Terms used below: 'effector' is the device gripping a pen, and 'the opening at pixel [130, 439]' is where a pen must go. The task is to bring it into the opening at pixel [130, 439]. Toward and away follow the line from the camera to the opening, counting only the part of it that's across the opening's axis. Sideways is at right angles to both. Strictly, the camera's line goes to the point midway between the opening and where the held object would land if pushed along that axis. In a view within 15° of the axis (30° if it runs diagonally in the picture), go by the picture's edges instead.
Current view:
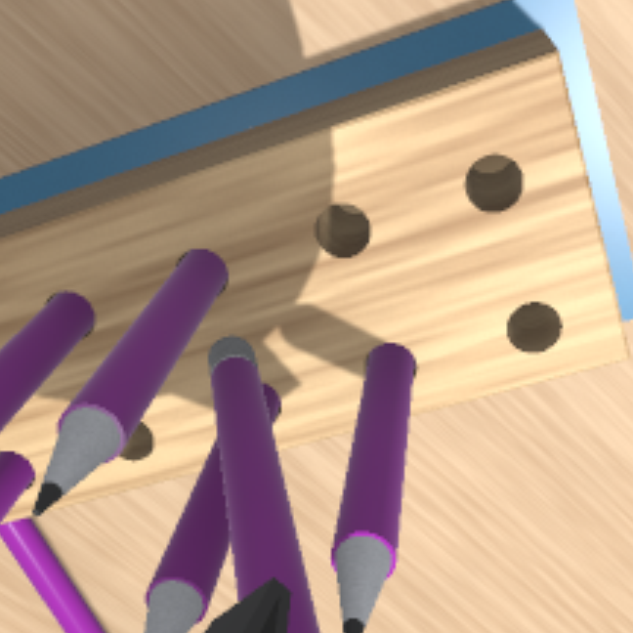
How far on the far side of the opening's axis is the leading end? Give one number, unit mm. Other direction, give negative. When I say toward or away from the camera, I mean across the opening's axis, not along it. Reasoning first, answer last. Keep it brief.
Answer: Leading end at x=231, y=356, opening at x=130, y=439
Gap along the axis ≈ 1.1 mm
Pushed straight in, it lands at x=232, y=353
Its miss has a component of 124.1 px towards the camera
Scale that way ≈ 4.17 px/mm
Offset = 124.1 / 4.17 = 29.8 mm
Answer: -29.8
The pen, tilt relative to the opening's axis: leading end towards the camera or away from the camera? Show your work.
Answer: Leading end at x=231, y=356
50 mm back along its center line: x=252, y=475
If it were straight, that would be at x=168, y=481
The difference has a component of 38.7 px towards the camera
At about 5.36 px/mm, that's 38.7 / 5.36 = 7.2 mm
Its back end leans asin(7.2 / 50) = 8° that way, so its leading end points away from the camera
Answer: away
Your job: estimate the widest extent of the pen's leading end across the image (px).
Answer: 37 px
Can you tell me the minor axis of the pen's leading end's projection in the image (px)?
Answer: 34 px
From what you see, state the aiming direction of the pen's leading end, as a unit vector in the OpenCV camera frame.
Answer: [-0.18, -0.44, 0.88]
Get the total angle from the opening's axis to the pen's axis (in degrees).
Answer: 15°
